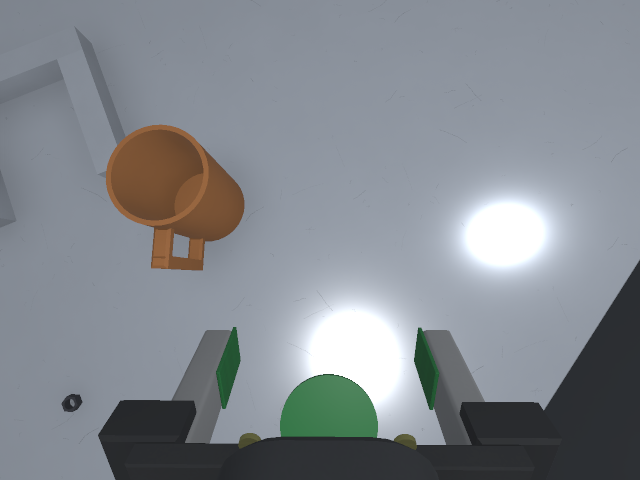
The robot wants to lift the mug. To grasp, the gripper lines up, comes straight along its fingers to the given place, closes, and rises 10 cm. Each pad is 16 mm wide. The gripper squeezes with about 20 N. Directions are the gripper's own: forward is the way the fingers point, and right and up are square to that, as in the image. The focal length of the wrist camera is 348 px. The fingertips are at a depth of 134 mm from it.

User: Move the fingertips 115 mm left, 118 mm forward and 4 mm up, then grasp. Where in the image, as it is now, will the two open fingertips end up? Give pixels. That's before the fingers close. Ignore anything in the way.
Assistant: (113, 224) and (210, 224)

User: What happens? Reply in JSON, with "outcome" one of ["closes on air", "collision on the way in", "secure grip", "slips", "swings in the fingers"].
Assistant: {"outcome": "secure grip"}

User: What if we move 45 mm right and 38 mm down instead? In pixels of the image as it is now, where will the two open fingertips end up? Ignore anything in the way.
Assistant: (352, 414) and (513, 415)

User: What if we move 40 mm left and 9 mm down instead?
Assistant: (141, 361) and (311, 362)

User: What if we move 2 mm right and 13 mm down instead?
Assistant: (246, 369) and (416, 369)

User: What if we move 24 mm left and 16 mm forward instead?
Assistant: (191, 318) and (350, 318)

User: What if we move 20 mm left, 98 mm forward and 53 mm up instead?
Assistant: (233, 157) and (350, 156)

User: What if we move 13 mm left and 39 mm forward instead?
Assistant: (231, 289) and (370, 289)

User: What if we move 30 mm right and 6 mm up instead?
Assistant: (316, 330) and (498, 330)
